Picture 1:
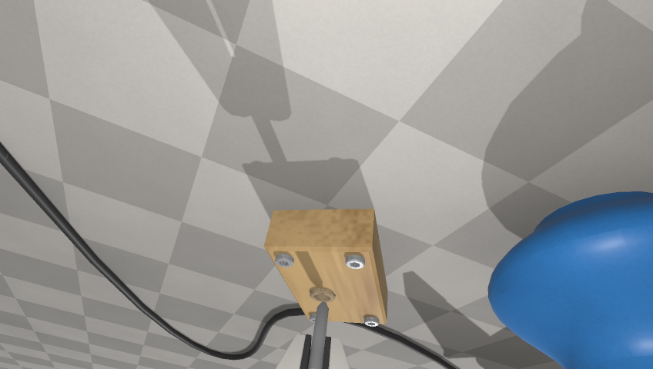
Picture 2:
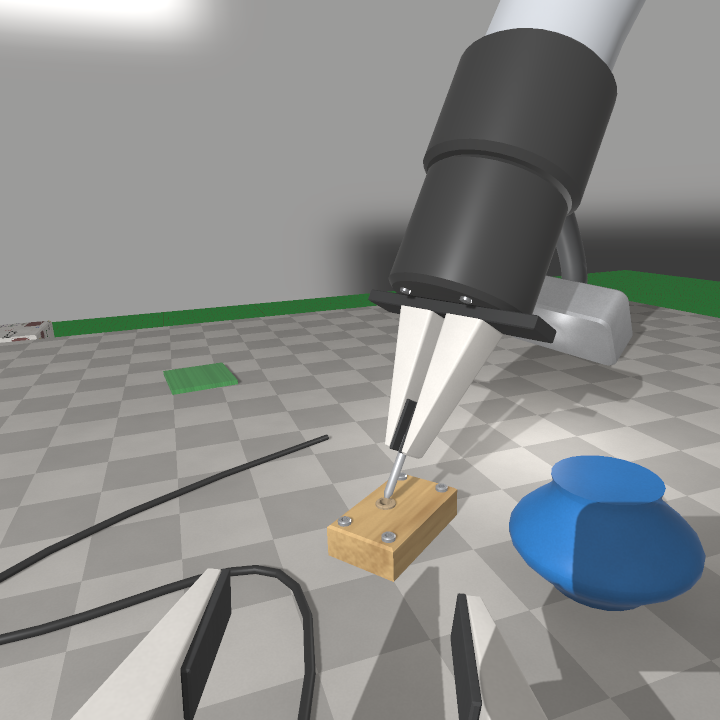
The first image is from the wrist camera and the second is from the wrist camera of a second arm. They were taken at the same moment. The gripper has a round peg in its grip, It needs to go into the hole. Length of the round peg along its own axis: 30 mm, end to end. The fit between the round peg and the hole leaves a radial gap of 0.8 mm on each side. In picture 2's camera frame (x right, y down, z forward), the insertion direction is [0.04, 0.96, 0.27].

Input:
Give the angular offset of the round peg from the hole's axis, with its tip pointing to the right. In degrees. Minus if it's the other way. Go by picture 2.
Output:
-21

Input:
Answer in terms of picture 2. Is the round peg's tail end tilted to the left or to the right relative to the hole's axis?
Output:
Right

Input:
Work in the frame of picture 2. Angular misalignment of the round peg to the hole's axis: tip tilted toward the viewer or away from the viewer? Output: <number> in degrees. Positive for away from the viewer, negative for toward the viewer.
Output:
-21

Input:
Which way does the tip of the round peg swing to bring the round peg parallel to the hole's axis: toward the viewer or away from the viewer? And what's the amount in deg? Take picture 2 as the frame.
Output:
Away, 21°
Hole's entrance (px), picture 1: (322, 297)
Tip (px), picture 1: (323, 304)
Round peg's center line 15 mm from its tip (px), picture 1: (319, 335)
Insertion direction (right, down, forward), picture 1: [0.12, -0.77, 0.63]
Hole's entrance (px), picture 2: (385, 501)
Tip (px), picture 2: (386, 497)
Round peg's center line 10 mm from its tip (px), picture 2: (394, 476)
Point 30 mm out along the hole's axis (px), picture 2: (384, 440)
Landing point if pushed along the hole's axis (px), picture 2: (386, 502)
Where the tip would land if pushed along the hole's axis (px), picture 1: (324, 298)

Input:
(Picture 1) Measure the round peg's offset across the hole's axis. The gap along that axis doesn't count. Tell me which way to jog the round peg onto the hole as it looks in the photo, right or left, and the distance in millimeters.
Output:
Left, 0.7 millimeters

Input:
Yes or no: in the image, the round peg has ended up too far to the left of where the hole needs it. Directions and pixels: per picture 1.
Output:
No

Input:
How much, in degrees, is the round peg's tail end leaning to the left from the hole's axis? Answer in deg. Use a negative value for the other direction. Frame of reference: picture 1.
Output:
0
